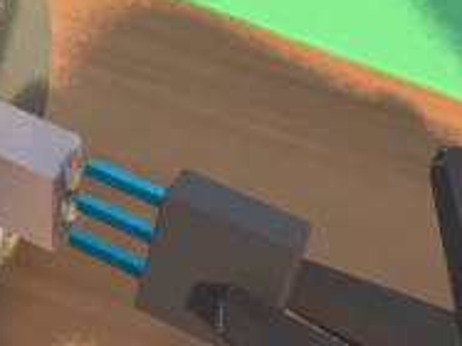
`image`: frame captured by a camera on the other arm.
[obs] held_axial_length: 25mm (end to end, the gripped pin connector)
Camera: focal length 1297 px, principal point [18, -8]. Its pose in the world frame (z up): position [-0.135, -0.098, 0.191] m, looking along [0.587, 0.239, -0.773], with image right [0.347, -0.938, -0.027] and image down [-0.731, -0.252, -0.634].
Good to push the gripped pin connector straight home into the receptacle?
Not yet. Turn the gripped pin connector 25 degrees anticlockwise, as seen from its tail end. Then guide it straight in.
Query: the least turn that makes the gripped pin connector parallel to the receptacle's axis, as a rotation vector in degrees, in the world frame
[1, 0, 0]
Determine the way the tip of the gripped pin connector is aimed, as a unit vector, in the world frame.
[0.16, 0.99, -0.02]
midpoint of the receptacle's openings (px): [68, 197]
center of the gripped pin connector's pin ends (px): [79, 201]
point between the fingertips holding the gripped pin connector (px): [229, 279]
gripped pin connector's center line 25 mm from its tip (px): [282, 294]
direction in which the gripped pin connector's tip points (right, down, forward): [-0.87, -0.35, 0.35]
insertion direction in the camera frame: [-0.87, -0.36, 0.33]
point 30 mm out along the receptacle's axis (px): [312, 310]
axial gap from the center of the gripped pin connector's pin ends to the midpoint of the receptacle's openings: 1 mm
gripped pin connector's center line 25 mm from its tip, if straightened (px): [282, 295]
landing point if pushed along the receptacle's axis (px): [68, 196]
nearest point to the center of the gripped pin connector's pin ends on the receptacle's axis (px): [79, 202]
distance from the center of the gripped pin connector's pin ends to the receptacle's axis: 0 mm
